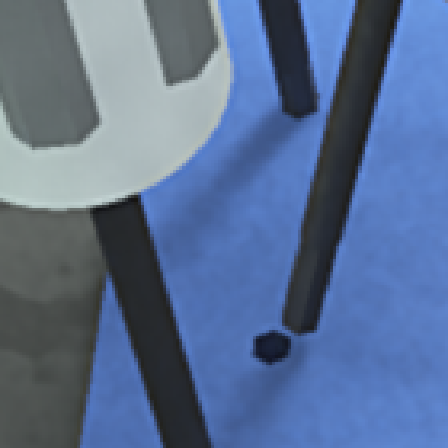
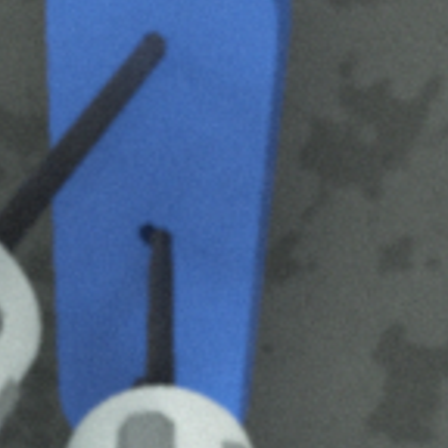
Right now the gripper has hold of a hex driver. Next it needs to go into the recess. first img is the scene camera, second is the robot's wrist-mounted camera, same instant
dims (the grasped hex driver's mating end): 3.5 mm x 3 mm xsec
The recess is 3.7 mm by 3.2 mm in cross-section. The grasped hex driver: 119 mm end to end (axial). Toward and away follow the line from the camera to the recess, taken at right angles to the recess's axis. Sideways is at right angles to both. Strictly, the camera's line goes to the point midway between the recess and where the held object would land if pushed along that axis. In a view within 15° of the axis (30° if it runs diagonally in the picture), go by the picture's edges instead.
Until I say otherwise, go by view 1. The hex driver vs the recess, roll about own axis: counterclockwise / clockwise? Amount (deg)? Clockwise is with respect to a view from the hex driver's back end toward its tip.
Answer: Counterclockwise, 3°
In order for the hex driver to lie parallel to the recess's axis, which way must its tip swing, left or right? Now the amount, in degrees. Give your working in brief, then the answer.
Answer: Tip at x=298, y=322
20 mm back along its center line: x=343, y=144
If it were straight, that would be at x=263, y=171
The difference has a component of 84.5 px right
At about 12.91 px/mm, that's 84.5 / 12.91 = 6.5 mm
Its back end leans asin(6.5 / 20) = 19° that way, so its tip points left
Answer: Right, 19°
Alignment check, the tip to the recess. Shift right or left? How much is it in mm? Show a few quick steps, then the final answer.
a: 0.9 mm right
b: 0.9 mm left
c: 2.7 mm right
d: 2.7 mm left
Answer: Tip at x=298, y=322, recess at x=271, y=347
Gap along the axis ≈ 2.2 mm
Pushed straight in, it lands at x=302, y=337
Its miss has a component of 32.2 px right
Scale that way ≈ 12.08 px/mm
Offset = 32.2 / 12.08 = 2.7 mm
Answer: d
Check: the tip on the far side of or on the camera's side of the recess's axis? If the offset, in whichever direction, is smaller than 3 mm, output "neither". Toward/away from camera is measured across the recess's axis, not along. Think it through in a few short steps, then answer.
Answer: View 1: tip at x=298, y=322, recess at x=271, y=347
View 2: tip at x=161, y=238, recess at x=149, y=234
Let g be the gap along the axis, d the offset away from view 1's camera, and s the offset to the right in view 1
s ≈ 2.7 mm
In view 1 it looks 1.4 mm out along the axis: 0.59 g + 0.81 d - 0.01 s = 1.4
In view 2 it looks -0.5 mm out along the axis: 0.55 g - 0.6 d - 0.59 s = -0.5
Solving: g = 2.2 mm, d = 0.2 mm
Answer: neither
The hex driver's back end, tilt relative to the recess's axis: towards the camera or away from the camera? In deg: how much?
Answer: Away, 5°
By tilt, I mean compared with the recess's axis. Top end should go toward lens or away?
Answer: toward
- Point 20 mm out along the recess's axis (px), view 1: x=234, y=198
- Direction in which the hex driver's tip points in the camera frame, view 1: [-0.21, 0.66, 0.72]
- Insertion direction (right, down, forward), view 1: [0.10, 0.55, 0.83]
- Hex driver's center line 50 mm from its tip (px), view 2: x=159, y=392
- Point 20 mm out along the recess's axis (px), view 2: x=103, y=305
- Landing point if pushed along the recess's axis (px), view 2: x=165, y=231
